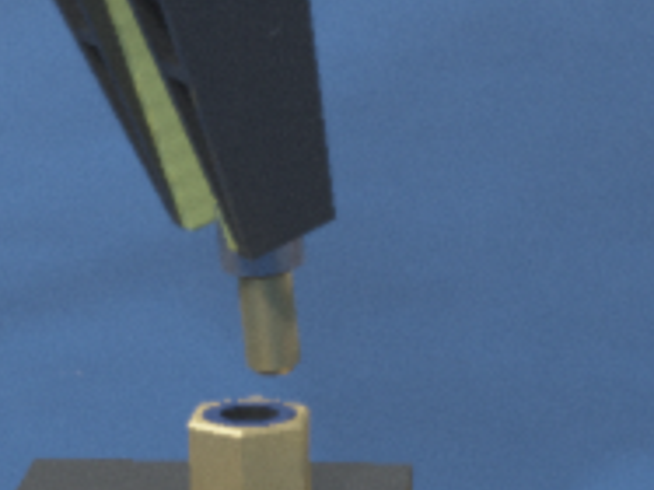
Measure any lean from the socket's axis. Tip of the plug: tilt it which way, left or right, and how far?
5° to the left
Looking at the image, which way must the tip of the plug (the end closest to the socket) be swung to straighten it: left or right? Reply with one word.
left
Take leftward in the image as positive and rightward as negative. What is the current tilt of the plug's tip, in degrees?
-5°
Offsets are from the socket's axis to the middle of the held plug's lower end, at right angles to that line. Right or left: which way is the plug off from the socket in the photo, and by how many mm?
Right, 2.6 mm
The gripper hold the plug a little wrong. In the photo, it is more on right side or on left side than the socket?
Right side
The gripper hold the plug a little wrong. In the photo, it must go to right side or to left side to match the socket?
Left side
